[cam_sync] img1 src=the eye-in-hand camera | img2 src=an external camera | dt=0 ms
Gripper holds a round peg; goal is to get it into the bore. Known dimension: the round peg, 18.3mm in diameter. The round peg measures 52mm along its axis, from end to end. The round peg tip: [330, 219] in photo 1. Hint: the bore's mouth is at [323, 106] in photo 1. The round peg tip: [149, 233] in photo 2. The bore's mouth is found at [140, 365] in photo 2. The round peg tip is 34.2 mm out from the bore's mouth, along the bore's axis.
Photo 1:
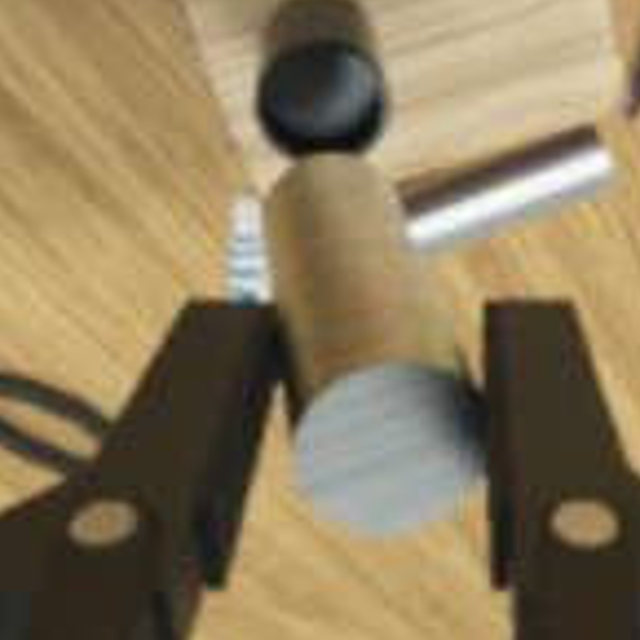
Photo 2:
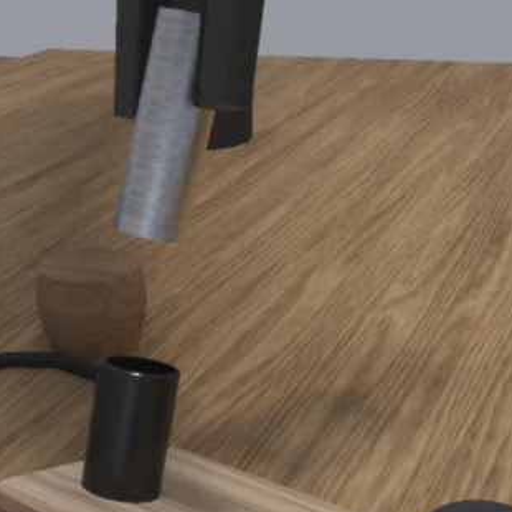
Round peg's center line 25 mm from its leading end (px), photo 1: [355, 308]
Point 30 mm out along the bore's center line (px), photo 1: [327, 179]
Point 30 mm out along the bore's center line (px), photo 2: [158, 251]
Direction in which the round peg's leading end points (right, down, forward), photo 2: [-0.20, 0.93, 0.30]
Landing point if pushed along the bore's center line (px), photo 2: [128, 365]
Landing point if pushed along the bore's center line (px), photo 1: [325, 130]
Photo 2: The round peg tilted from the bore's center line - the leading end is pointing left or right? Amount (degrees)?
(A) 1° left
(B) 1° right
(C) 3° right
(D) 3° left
D
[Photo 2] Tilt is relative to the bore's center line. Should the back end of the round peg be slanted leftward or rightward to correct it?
It should be slanted leftward.
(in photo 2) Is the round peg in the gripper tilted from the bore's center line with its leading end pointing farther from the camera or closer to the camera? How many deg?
3° farther
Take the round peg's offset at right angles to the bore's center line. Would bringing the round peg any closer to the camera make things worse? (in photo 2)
Yes
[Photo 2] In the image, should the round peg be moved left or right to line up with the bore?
Right
